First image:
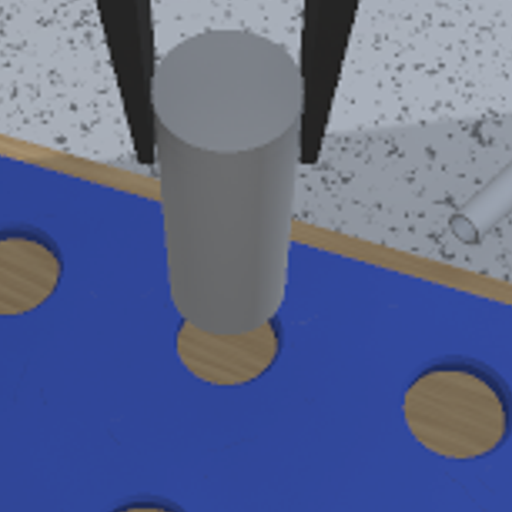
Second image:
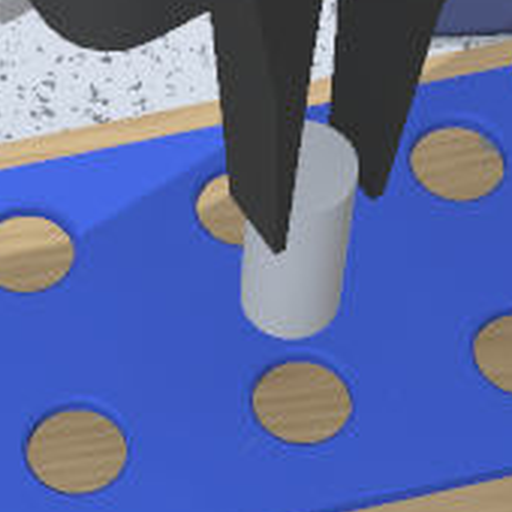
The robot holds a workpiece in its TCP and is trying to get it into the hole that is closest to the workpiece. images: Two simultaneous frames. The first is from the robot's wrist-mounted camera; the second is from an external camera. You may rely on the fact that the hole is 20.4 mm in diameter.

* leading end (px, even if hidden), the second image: (289, 297)
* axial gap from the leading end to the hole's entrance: 30.5 mm
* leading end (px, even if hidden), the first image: (227, 287)
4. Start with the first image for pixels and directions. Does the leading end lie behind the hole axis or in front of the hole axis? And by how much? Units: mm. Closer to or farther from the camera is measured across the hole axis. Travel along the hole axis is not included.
7.3 mm in front
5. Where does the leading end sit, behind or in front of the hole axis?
in front
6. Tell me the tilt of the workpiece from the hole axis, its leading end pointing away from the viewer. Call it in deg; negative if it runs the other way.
0
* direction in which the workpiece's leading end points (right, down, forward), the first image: [0.00, 0.36, 0.93]
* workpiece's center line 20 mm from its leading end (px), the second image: (295, 245)
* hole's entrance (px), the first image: (226, 335)
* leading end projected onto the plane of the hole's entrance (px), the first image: (227, 368)
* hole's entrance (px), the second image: (302, 395)
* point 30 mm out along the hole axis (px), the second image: (311, 326)
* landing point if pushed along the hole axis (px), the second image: (282, 369)
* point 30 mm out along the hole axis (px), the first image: (226, 252)
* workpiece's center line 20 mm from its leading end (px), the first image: (227, 218)
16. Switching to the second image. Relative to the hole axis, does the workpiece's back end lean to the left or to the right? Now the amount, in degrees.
0 degrees
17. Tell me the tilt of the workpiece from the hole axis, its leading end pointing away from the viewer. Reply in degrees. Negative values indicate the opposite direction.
0
